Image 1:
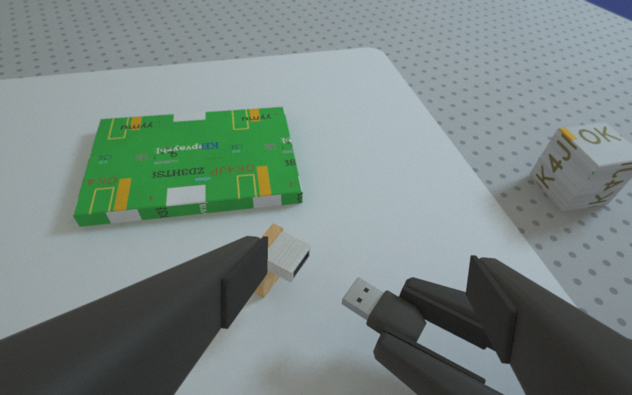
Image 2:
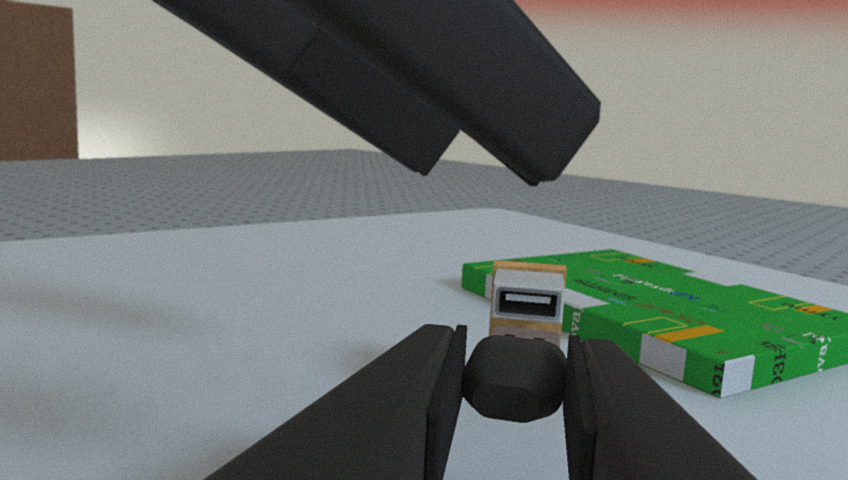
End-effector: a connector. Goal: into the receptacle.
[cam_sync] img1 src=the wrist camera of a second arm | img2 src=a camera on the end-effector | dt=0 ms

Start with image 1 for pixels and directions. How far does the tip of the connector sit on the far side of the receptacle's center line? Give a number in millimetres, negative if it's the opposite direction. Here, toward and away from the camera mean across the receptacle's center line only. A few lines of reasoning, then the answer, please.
Image 1: leading end at (349, 290), receptacle at (301, 263)
Image 2: leading end at (526, 339), receptacle at (527, 303)
Let g be the gap along the axis, d the offset away from image 1's camera, and s the offset downward in image 1
s ≈ 0.4 mm
In image 1 it looks 21.7 mm out along the axis: 0.96 g + 0.26 d = 21.7
In image 2 it looks 6.8 mm out along the axis: 0.27 g + 0.86 d + 0.44 s = 6.8
Solving: g = 22.4 mm, d = 0.7 mm
So: 0.7
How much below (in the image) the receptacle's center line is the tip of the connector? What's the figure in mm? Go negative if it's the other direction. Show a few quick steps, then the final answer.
Leading end at (349, 290), receptacle at (301, 263)
Gap along the axis ≈ 22.2 mm
Pushed straight in, it lands at (301, 265)
Its miss has a component of 0.9 px down in the image
Scale that way ≈ 2.47 px/mm
Offset = 0.9 / 2.47 = 0.4 mm
So: 0.4
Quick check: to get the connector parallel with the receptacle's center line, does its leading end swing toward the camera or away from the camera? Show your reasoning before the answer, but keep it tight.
If it were straight, the connector would be seen about 82° from end-on
It's seen about 80° from end-on
Its tail end leans 82 - 80 = 2° toward the camera, so its leading end points away from the camera
So: toward
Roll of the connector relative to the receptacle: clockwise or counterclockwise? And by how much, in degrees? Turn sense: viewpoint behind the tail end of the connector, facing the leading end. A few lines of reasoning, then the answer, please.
Across its leading end, its midline runs from (341, 301) to (357, 279)
Matched to the receptacle, that would run from (341, 301) to (357, 279)
So it's rolled about 0°
So: 0 degrees
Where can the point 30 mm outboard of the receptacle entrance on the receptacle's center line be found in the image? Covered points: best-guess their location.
(367, 298)
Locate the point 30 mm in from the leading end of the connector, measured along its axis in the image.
(418, 333)
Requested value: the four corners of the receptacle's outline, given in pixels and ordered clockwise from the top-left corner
(309, 249), (308, 256), (293, 278), (293, 272)
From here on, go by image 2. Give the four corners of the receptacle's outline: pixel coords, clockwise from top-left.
(499, 290), (557, 294), (555, 317), (498, 312)
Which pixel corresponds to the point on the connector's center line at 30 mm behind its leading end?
(506, 401)
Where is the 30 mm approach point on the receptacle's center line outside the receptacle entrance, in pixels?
(526, 348)
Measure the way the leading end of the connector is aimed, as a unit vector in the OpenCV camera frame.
[0.23, -0.18, 0.96]
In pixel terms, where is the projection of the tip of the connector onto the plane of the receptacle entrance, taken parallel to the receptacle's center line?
(527, 307)
